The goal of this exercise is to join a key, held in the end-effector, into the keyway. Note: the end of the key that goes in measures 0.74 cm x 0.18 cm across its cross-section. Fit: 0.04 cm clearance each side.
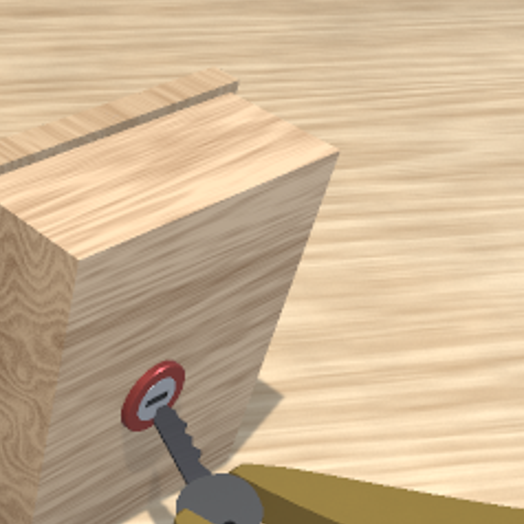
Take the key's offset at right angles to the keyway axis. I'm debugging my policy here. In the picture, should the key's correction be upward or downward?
Upward
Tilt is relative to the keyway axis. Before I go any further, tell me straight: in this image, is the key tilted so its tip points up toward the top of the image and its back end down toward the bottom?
Yes
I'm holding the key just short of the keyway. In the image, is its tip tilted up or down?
Up
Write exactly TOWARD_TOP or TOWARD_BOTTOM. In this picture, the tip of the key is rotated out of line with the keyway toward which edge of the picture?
TOWARD_TOP
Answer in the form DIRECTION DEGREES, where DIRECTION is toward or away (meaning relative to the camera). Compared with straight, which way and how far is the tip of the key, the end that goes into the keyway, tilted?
away 8.1
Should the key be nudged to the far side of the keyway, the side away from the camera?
No
